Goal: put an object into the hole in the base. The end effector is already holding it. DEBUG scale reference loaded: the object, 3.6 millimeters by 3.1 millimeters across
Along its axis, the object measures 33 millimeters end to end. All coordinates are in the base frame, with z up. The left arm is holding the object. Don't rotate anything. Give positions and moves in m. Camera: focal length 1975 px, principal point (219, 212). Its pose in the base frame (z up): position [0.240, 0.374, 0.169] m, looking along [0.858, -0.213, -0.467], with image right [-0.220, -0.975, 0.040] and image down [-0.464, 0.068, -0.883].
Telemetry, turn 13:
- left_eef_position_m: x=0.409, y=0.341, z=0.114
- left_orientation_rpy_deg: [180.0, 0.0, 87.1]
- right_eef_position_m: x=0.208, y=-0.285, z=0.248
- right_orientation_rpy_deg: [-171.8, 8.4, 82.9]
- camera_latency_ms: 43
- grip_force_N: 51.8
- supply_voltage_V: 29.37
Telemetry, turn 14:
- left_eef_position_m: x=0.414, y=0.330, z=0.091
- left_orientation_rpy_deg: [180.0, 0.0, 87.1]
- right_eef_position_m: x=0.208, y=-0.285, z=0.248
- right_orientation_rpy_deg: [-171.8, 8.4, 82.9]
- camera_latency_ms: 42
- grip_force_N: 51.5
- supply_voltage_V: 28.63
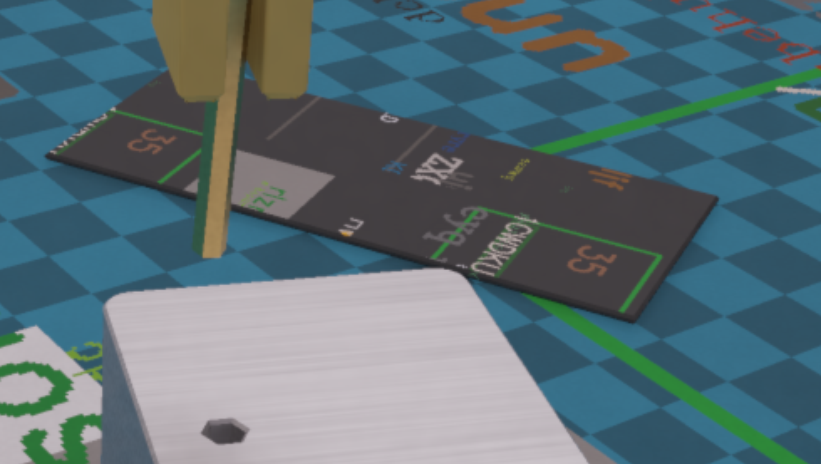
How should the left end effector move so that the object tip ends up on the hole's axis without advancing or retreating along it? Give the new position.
x=0.403, y=0.330, z=0.091

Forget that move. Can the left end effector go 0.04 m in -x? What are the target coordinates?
x=0.374, y=0.330, z=0.091
